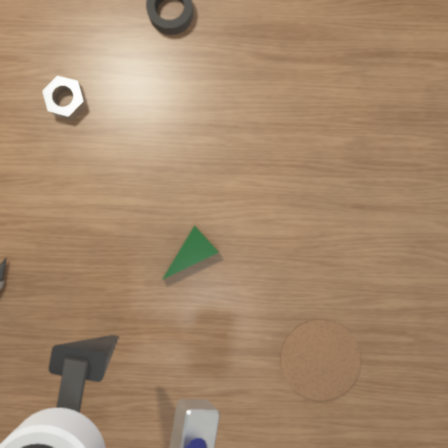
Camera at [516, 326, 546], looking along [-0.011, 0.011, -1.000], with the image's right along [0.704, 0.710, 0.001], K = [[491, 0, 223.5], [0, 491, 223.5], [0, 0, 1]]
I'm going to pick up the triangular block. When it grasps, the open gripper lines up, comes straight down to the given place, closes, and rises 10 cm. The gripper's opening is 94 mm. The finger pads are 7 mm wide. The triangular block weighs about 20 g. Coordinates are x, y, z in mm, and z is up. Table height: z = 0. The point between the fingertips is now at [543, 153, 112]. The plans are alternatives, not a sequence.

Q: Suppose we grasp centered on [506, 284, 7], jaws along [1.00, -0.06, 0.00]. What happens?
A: It's held firmly, and lifts cleanly.

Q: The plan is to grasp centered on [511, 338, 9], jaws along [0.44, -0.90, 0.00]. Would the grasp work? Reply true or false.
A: false

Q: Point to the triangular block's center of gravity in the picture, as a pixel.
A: [192, 252]

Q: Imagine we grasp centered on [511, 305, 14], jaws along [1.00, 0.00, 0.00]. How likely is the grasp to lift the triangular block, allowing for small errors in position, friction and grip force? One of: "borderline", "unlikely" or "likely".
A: likely

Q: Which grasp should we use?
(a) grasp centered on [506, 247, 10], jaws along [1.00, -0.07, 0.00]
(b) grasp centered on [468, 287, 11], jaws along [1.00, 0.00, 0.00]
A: (a)

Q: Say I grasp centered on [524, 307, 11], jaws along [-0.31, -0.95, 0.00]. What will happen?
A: A finger hits the triangular block on the way in.

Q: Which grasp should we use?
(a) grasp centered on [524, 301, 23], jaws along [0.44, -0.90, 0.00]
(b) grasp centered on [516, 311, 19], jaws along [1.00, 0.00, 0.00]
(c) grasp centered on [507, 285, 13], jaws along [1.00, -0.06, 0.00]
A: (c)

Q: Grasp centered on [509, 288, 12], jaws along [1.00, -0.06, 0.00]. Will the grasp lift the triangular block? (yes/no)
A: yes

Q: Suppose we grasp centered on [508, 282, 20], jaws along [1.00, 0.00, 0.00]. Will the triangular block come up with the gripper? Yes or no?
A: No
